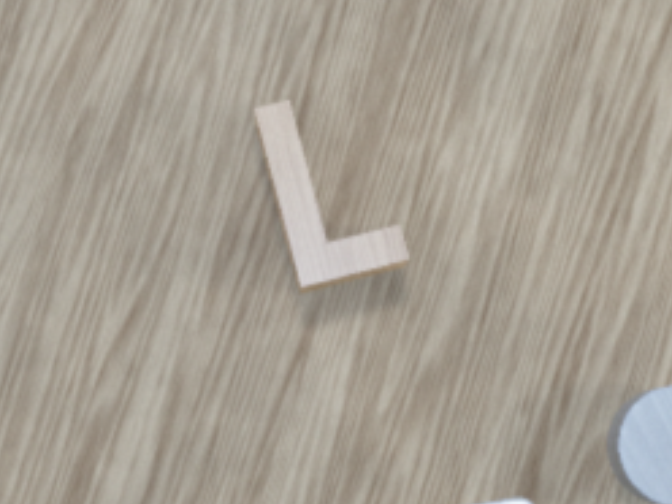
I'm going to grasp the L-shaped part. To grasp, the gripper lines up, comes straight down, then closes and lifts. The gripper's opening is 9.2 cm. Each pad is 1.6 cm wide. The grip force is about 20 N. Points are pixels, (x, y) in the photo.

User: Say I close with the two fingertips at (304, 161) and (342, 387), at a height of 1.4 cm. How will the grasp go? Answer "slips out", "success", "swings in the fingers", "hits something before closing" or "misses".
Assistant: hits something before closing
